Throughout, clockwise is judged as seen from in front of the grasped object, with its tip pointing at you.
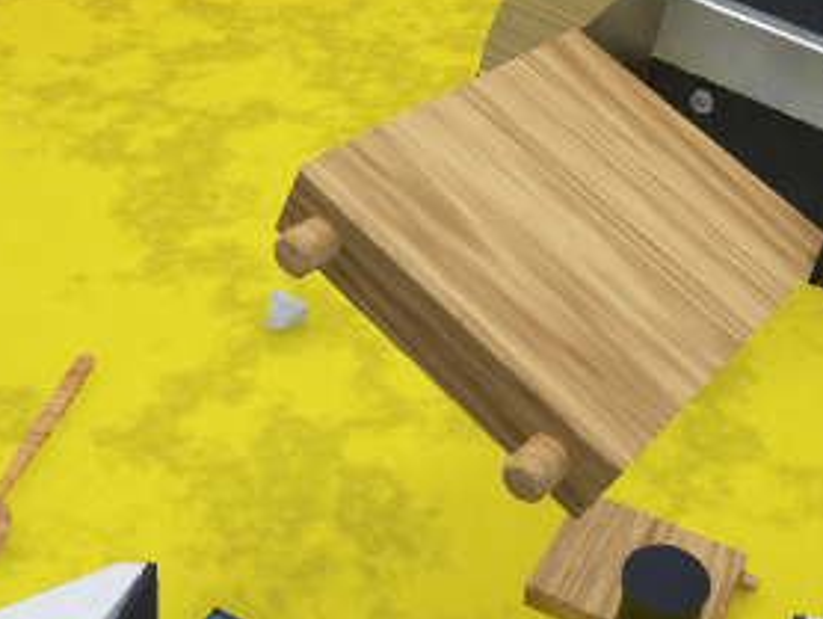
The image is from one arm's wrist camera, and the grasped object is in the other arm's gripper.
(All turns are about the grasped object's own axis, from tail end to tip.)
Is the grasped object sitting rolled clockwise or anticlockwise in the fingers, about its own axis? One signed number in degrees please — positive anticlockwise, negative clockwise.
-16

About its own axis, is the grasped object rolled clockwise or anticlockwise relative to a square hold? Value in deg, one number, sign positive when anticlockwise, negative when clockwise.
-16
